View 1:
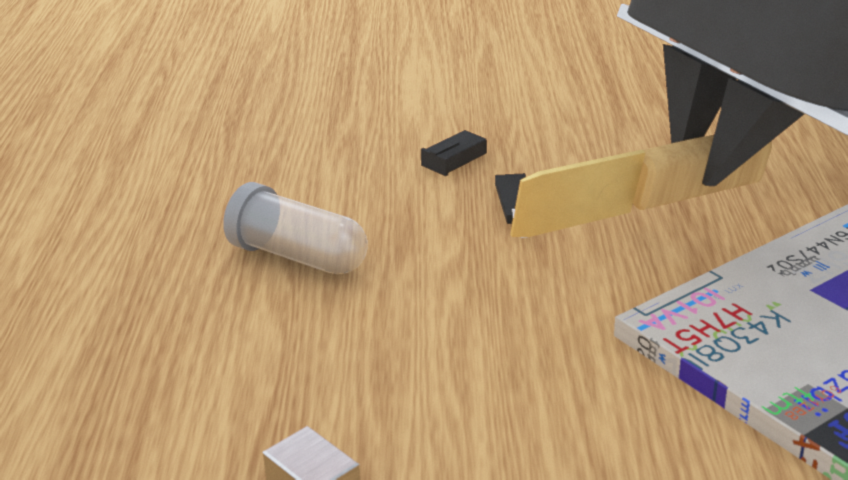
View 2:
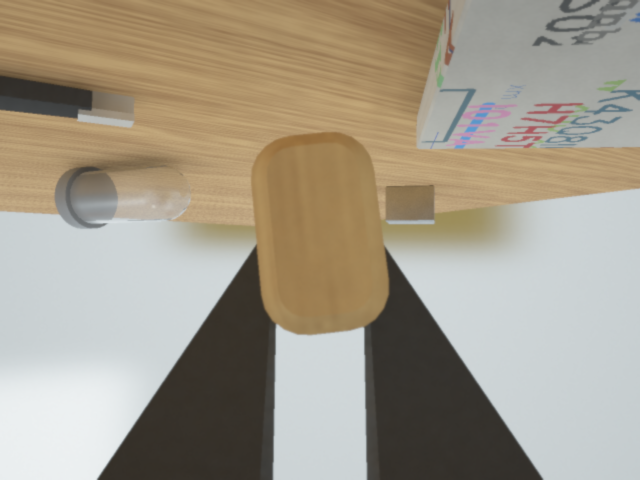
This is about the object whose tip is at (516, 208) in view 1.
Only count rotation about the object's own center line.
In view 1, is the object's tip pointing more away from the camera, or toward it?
Toward
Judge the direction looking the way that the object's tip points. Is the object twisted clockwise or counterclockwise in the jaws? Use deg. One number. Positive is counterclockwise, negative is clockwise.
6
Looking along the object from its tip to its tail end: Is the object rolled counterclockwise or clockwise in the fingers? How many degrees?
6 degrees clockwise
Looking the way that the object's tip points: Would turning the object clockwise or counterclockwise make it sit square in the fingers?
Clockwise
